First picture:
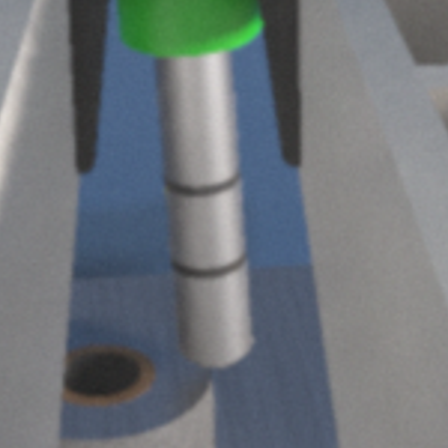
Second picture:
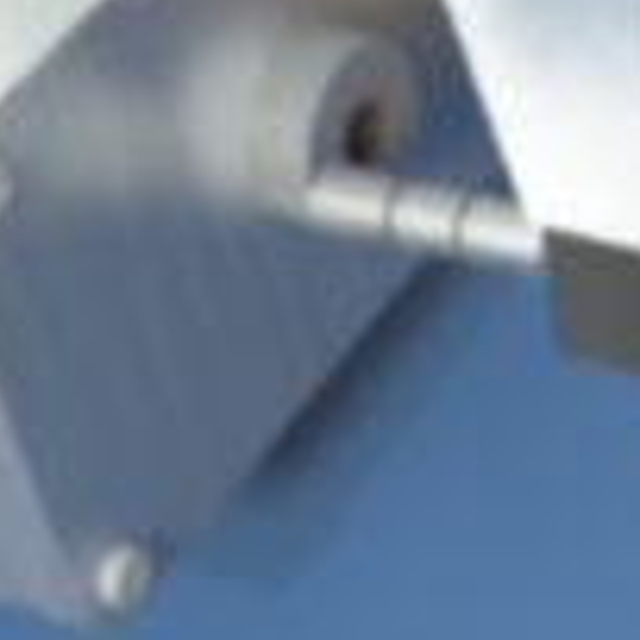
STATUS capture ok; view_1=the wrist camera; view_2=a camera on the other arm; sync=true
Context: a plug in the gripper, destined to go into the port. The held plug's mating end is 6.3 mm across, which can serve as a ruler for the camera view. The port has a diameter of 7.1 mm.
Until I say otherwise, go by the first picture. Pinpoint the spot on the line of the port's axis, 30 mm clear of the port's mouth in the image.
(85, 46)
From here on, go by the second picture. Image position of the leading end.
(320, 196)
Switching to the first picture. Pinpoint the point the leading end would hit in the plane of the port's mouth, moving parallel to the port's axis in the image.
(216, 370)
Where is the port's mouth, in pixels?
(100, 374)
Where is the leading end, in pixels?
(215, 353)
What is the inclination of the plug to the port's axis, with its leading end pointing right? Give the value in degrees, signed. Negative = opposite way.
3
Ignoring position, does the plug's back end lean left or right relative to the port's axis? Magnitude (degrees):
Left, 3°
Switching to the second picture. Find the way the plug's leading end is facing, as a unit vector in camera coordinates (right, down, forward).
[-0.91, -0.17, 0.38]
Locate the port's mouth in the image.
(363, 134)
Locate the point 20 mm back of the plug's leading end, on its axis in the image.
(501, 232)
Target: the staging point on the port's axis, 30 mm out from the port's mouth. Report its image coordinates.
(626, 201)
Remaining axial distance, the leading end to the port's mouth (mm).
2 mm
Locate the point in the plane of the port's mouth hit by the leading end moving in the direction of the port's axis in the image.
(306, 192)
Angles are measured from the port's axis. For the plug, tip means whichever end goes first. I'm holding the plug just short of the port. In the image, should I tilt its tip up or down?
Up
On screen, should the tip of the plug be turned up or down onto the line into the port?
up
